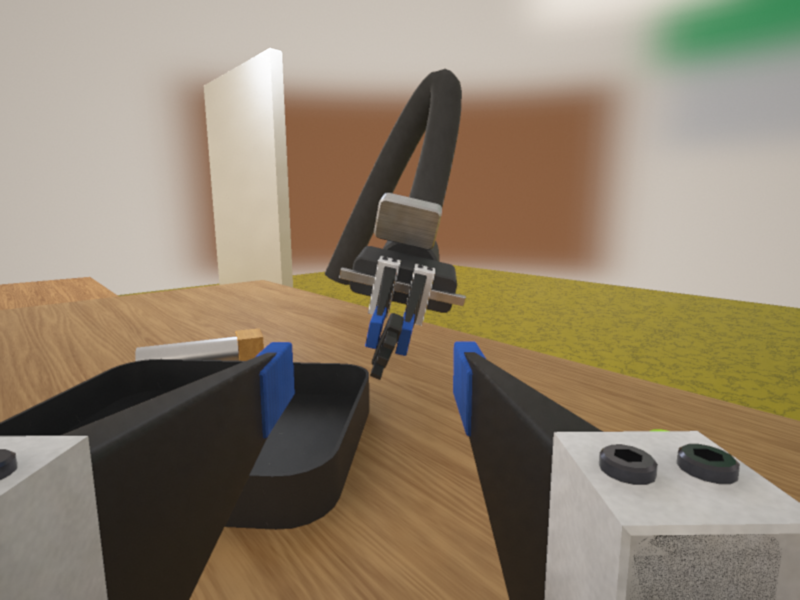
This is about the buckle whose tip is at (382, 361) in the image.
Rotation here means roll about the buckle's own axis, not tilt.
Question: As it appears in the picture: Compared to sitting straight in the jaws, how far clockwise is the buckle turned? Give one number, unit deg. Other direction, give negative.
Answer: +10

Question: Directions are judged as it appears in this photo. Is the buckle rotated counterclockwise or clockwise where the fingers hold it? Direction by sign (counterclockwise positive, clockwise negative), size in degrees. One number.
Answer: -10

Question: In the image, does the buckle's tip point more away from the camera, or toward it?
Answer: Toward

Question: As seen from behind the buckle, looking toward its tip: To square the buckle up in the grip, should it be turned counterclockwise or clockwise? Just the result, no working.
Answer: Clockwise

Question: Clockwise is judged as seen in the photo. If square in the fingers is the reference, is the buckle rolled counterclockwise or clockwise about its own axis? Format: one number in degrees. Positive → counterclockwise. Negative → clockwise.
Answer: -10
